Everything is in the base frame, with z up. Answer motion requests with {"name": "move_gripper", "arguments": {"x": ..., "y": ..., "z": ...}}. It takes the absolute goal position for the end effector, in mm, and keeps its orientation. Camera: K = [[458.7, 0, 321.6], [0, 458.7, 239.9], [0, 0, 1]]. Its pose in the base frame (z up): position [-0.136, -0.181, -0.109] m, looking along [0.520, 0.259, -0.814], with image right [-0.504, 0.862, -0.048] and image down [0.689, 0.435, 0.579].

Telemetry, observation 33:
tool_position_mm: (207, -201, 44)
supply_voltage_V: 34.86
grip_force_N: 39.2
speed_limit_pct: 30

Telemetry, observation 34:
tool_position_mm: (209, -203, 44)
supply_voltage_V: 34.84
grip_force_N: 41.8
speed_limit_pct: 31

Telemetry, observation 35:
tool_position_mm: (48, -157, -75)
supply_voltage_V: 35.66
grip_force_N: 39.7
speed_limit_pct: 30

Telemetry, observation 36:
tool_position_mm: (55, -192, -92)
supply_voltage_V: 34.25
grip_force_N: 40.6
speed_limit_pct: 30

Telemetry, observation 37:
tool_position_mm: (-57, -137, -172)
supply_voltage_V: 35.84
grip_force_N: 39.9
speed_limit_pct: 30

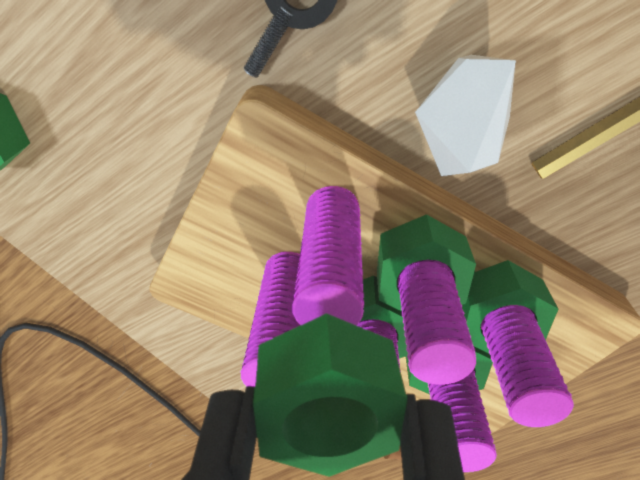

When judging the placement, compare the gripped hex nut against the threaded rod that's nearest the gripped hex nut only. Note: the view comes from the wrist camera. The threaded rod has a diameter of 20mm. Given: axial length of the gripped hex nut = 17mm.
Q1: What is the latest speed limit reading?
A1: 30%

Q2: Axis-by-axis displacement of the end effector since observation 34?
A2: (-266, 66, -216)

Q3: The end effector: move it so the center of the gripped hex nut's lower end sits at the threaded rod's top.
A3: {"name": "move_gripper", "arguments": {"x": -61, "y": -139, "z": -187}}

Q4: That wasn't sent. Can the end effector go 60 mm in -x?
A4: {"name": "move_gripper", "arguments": {"x": -117, "y": -137, "z": -172}}
